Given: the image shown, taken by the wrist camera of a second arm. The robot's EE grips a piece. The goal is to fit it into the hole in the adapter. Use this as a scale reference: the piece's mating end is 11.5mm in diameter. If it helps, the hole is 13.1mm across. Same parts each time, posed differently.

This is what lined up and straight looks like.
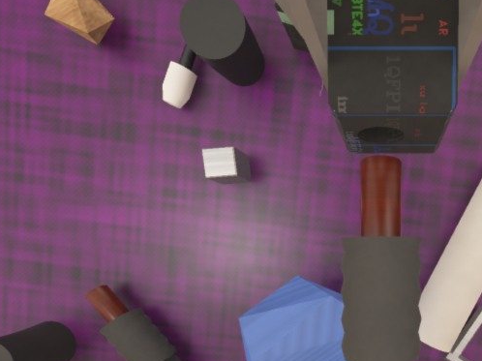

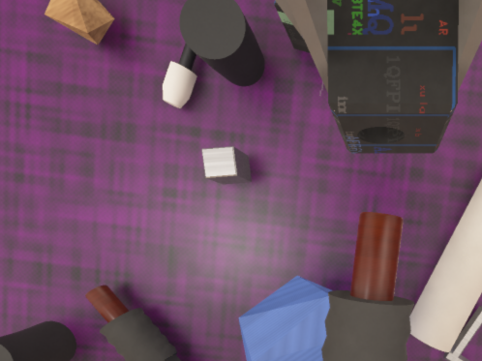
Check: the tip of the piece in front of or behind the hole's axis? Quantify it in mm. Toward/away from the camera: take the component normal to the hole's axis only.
6.8 mm in front

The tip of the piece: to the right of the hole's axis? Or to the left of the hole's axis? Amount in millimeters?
0.1 mm right

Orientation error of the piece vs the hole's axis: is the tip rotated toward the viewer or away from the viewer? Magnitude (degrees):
0 deg

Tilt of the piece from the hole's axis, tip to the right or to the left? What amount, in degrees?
7 deg right
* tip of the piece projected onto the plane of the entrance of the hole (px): (381, 126)

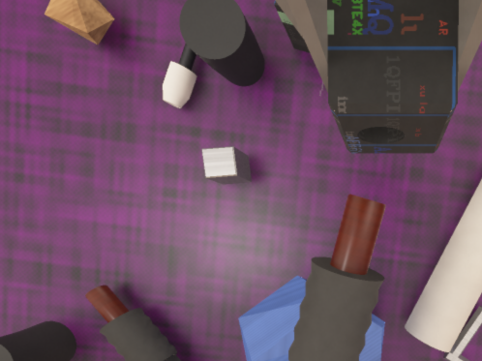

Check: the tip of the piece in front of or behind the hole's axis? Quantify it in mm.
4.9 mm behind

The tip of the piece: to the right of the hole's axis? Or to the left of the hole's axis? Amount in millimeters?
3.9 mm left

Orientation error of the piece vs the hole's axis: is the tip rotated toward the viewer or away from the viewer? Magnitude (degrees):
9 deg toward

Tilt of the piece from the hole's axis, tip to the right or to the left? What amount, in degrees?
16 deg right
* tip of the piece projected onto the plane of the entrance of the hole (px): (367, 141)

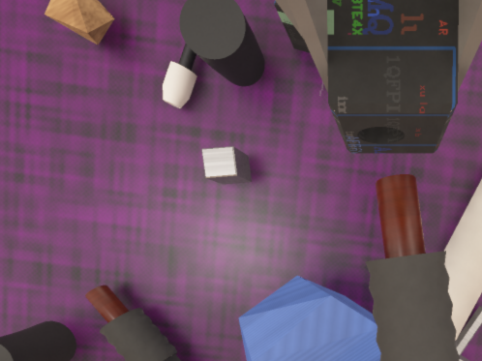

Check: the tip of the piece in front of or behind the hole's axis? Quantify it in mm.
0.0 mm

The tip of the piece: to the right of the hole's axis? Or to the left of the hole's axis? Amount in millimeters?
4.0 mm right

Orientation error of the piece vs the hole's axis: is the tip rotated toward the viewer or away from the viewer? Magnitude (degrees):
0 deg

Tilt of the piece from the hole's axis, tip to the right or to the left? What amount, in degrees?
8 deg left
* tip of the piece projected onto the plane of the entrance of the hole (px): (395, 135)

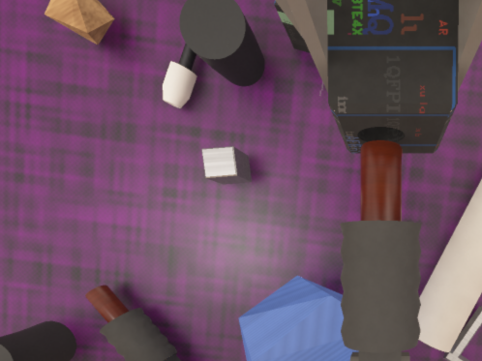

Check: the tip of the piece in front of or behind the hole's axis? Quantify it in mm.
0.5 mm behind

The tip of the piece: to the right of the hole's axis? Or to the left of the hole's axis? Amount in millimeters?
0.0 mm

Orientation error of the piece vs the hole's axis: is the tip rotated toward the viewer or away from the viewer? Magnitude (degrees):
0 deg

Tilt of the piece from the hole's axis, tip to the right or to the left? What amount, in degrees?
0 deg
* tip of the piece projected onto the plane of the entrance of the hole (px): (381, 136)

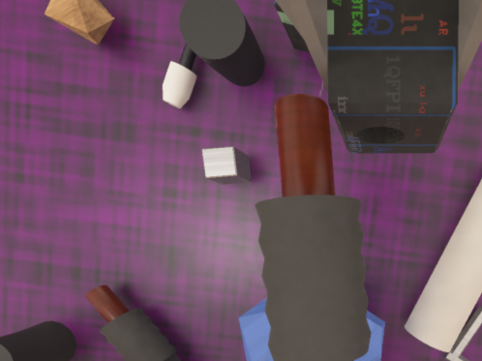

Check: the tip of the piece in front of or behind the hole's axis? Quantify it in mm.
17.6 mm in front

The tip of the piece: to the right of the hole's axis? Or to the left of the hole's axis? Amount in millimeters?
19.2 mm left

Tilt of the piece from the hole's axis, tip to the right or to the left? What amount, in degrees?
4 deg left
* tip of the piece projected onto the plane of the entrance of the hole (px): (301, 103)

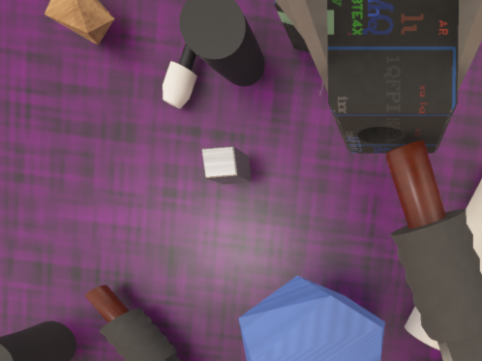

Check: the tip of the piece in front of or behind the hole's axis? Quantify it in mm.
0.0 mm

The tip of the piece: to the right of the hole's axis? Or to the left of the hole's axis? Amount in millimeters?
6.4 mm right

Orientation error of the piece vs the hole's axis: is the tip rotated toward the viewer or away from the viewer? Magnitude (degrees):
11 deg toward

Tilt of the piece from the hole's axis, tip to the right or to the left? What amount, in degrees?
19 deg left
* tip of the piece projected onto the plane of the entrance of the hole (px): (404, 135)

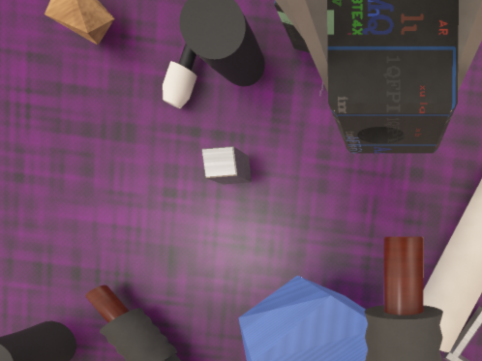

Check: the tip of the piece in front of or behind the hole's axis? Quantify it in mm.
1.7 mm behind

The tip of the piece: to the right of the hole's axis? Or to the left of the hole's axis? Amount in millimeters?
6.4 mm right

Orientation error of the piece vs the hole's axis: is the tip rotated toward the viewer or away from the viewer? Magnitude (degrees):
2 deg toward

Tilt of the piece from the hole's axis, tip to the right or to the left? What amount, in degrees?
0 deg
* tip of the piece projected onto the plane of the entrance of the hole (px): (404, 137)
